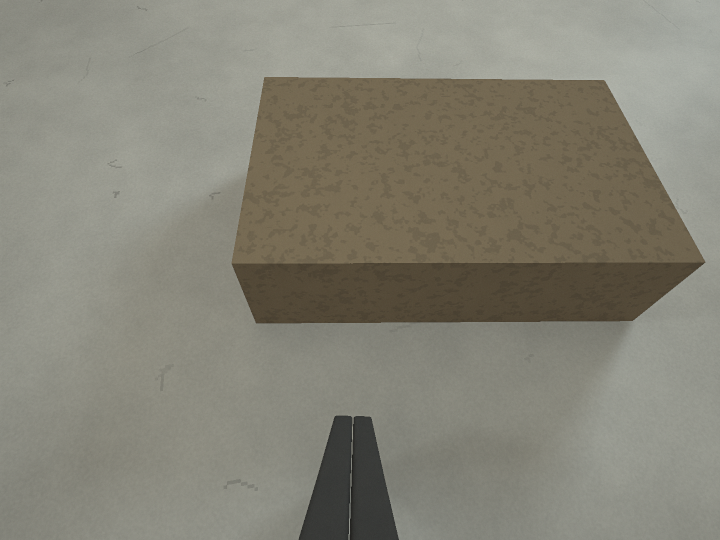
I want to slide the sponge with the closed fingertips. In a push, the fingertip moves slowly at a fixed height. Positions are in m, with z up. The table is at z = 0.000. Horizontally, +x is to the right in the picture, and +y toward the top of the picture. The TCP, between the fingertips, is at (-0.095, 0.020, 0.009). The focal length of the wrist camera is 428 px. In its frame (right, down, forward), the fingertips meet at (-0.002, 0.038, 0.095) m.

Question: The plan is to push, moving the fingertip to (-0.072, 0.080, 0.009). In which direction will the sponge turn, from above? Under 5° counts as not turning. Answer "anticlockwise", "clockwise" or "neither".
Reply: neither

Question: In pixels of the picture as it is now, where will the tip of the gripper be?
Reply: (429, 230)

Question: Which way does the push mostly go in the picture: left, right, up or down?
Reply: up

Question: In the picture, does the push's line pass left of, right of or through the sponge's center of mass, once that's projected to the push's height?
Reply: Through it

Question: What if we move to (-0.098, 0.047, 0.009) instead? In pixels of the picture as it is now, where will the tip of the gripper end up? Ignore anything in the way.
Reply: (343, 327)

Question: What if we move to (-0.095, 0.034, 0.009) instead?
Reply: (352, 378)
